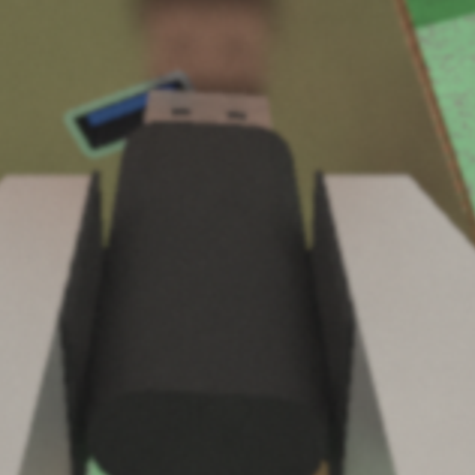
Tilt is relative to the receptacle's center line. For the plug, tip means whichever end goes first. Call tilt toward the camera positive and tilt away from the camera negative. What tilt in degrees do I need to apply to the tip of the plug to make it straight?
+11.3°

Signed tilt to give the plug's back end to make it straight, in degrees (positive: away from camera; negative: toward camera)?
+11.3°

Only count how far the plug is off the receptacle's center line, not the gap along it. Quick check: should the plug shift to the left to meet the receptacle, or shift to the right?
It should shift to the left.

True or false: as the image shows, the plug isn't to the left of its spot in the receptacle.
True

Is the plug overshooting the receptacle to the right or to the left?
right

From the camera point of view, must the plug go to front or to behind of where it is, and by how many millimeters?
To behind, 1.5 mm

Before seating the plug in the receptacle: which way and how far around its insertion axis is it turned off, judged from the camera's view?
clockwise 26.6°

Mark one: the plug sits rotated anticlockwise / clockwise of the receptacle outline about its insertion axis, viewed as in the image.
clockwise

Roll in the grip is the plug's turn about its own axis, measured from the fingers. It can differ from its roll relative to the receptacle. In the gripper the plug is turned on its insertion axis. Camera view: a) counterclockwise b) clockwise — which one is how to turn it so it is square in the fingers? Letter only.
a
